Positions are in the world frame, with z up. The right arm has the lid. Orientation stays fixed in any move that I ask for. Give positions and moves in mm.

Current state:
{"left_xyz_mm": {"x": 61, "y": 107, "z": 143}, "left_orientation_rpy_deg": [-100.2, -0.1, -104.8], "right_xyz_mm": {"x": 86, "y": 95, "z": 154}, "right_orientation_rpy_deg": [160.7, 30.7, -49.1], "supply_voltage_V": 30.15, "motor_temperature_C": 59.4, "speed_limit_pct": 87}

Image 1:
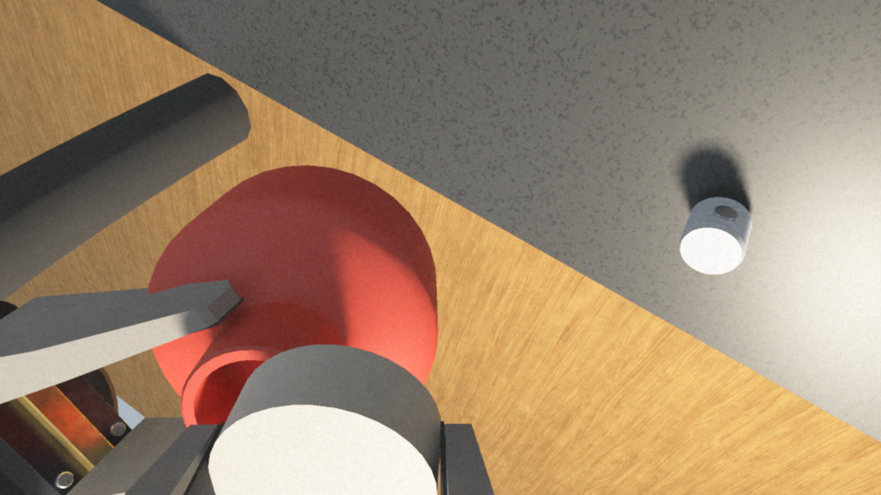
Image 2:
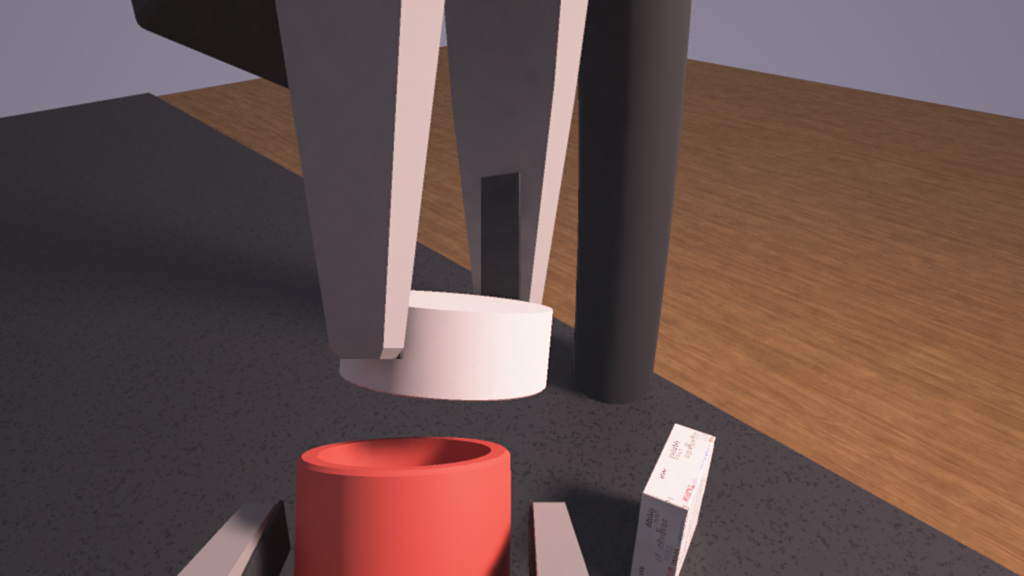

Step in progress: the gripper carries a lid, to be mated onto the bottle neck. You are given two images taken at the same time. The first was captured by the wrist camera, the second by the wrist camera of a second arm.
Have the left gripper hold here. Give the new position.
{"x": 61, "y": 107, "z": 143}
